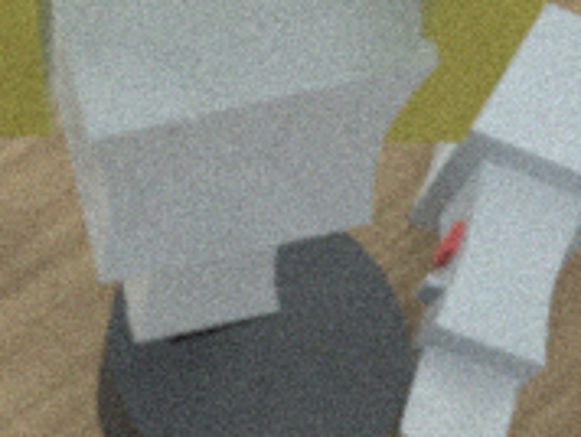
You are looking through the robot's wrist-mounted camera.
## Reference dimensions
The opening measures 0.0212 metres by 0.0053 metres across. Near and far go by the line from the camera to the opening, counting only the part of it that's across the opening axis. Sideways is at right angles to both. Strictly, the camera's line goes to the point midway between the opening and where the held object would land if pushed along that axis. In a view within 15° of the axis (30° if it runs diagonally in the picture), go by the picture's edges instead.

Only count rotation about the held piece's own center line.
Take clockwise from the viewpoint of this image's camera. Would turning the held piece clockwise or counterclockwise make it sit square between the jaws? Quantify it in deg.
13.6° clockwise
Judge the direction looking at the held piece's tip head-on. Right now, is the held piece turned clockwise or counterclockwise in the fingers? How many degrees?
13.6° clockwise
